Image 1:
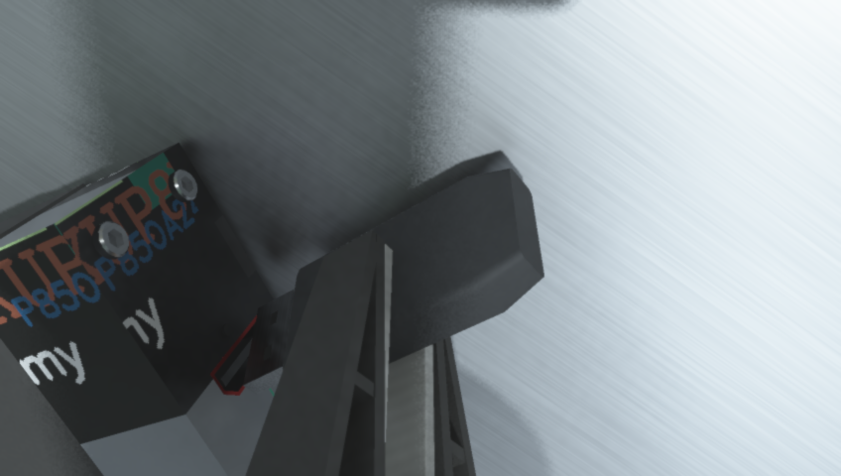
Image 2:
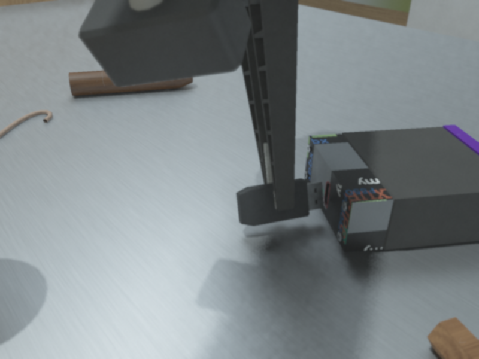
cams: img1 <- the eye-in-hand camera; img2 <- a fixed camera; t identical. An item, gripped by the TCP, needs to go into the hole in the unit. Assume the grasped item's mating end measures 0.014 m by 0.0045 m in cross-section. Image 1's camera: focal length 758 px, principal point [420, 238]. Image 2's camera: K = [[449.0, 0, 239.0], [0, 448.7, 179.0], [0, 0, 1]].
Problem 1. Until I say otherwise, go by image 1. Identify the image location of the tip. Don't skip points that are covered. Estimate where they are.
[260, 353]

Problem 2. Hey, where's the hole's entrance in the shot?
[244, 358]

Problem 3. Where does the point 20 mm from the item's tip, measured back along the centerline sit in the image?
[365, 300]

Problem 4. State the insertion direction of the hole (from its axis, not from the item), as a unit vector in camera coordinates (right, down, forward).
[-0.87, 0.30, 0.39]

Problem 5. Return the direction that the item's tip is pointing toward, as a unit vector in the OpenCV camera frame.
[-0.80, 0.42, 0.42]

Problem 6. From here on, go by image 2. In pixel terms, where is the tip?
[321, 194]

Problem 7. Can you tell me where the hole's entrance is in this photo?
[326, 193]

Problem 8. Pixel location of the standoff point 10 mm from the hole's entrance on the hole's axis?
[308, 195]

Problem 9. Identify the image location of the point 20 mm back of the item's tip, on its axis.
[286, 200]

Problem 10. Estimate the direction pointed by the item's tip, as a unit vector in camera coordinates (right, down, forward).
[0.96, -0.15, 0.25]

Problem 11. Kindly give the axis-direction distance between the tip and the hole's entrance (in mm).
3.1

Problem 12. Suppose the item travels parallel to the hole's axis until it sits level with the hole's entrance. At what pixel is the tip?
[326, 193]

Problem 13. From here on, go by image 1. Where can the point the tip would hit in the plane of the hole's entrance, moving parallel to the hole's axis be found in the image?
[244, 358]

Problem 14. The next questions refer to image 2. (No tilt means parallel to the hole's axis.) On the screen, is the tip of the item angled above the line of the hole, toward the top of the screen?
Yes

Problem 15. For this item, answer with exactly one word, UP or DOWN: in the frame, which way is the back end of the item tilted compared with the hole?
DOWN

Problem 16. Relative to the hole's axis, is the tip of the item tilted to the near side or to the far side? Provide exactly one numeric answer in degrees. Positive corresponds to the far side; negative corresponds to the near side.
6

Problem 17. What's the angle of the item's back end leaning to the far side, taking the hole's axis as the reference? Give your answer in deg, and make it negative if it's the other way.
-6

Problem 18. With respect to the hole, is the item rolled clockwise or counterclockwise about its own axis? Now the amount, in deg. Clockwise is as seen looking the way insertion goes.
22° counterclockwise

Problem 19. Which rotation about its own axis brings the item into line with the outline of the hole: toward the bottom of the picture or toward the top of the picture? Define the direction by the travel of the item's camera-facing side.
Down
